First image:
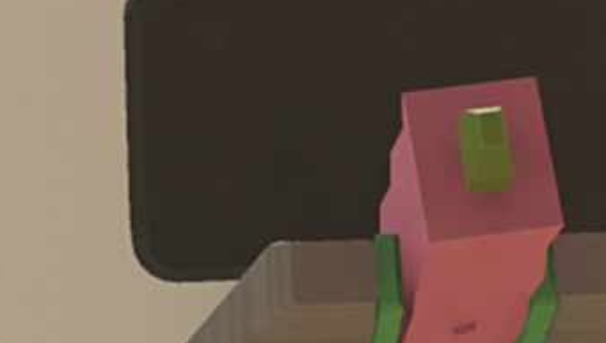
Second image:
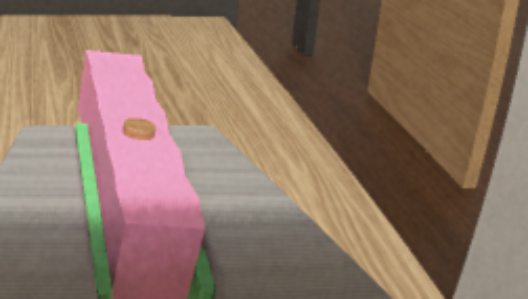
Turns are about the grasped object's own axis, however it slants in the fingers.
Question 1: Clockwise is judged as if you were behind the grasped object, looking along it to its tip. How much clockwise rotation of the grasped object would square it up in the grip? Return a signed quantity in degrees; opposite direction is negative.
-5.9
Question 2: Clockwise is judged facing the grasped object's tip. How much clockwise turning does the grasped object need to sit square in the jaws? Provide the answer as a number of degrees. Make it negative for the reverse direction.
5.9
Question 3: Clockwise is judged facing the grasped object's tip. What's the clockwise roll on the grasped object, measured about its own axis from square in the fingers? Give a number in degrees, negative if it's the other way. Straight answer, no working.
-5.9
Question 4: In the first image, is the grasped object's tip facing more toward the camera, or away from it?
Toward
